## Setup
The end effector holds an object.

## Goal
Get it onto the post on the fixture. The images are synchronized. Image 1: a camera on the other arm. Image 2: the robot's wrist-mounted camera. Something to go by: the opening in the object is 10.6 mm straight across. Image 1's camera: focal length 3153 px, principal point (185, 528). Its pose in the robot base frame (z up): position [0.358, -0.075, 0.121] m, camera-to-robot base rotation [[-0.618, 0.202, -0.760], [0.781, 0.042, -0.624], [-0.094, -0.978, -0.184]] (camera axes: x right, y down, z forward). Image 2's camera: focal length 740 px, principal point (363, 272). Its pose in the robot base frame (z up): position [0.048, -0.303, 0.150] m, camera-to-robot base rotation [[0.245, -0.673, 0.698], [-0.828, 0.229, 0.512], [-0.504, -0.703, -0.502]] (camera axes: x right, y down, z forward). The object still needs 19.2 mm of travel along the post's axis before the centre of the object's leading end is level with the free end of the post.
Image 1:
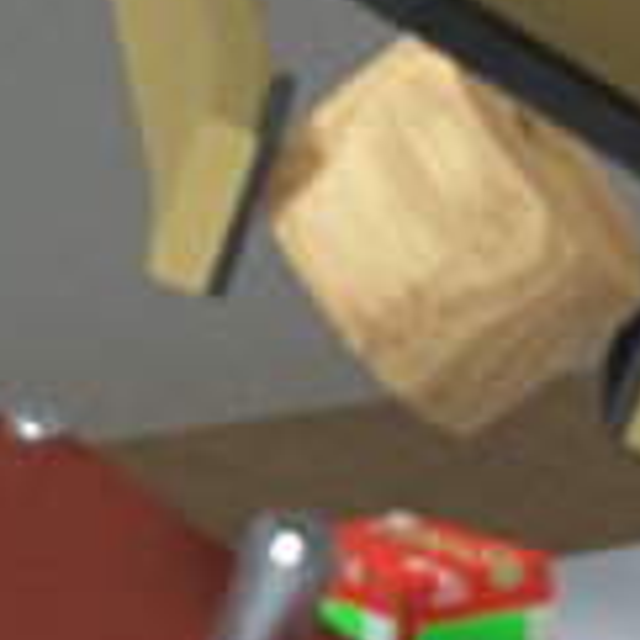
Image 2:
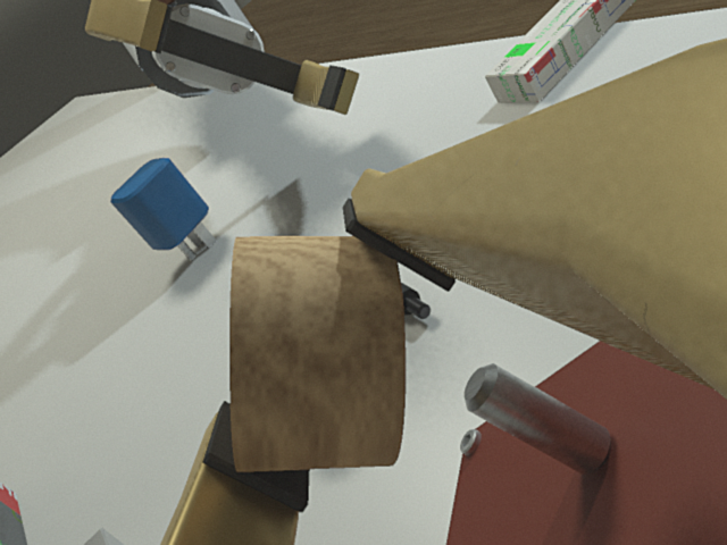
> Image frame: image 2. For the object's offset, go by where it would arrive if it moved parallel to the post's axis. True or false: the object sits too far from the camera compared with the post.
False

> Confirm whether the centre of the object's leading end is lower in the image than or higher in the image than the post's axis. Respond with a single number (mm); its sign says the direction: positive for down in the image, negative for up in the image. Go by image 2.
+2.0

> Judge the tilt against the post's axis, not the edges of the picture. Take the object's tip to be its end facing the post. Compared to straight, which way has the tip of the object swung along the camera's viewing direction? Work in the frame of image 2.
Toward the camera

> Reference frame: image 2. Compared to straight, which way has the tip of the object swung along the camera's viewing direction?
Toward the camera

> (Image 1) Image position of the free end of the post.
(303, 527)

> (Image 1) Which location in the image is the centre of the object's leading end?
(367, 293)

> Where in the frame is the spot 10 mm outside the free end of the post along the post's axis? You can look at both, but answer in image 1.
(339, 437)

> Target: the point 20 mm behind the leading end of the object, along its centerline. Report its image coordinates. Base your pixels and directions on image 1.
(535, 165)

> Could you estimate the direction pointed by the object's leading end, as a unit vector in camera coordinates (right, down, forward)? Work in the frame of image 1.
[-0.75, 0.57, 0.34]

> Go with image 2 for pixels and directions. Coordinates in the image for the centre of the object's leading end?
(388, 349)

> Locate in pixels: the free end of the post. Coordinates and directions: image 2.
(474, 383)

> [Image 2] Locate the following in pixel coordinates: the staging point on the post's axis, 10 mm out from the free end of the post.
(424, 355)

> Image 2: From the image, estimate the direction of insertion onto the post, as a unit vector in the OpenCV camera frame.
[0.85, 0.49, 0.18]

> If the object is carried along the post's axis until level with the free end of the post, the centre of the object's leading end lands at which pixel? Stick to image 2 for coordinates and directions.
(495, 409)

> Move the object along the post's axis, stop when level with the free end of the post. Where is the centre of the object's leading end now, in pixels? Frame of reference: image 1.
(301, 463)

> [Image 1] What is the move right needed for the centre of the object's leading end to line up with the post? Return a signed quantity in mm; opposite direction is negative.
+2.4

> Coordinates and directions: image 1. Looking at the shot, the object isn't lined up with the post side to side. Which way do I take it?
Right
